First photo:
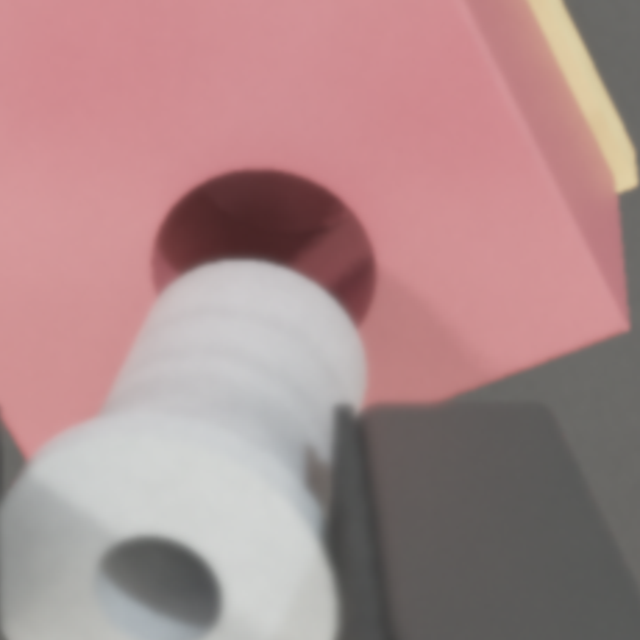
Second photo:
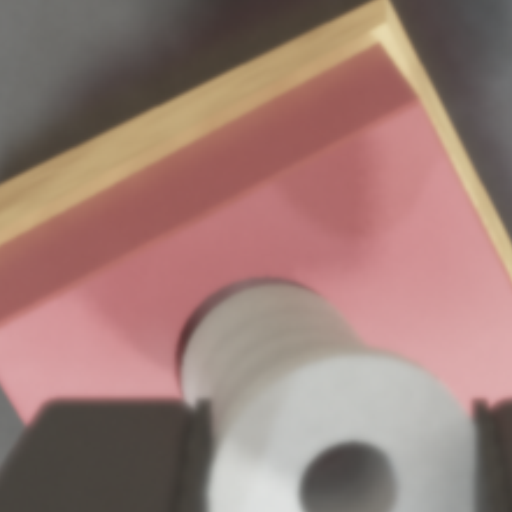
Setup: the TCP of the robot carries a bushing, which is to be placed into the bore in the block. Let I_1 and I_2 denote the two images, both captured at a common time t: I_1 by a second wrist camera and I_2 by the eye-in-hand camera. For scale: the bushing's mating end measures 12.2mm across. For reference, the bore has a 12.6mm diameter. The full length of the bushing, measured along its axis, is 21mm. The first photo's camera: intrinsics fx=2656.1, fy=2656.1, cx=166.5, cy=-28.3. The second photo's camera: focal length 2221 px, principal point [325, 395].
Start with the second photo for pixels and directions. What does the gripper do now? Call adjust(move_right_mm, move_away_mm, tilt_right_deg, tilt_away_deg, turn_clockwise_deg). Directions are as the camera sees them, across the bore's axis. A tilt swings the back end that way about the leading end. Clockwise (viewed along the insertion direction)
adjust(-0.4, 1.8, -7, -1, 0)
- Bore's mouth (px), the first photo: [263, 270]
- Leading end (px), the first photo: [252, 363]
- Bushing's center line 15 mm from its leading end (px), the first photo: [188, 518]
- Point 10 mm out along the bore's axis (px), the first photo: [247, 360]
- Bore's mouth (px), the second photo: [263, 361]
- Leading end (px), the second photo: [272, 372]
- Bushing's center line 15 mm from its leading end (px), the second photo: [324, 452]
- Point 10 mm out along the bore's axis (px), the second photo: [277, 412]
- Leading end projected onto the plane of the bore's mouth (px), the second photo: [262, 337]
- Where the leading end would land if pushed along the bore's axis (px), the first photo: [264, 299]

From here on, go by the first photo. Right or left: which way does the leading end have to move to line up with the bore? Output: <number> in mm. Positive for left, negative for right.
0.3

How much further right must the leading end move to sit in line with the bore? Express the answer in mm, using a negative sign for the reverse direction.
-0.3
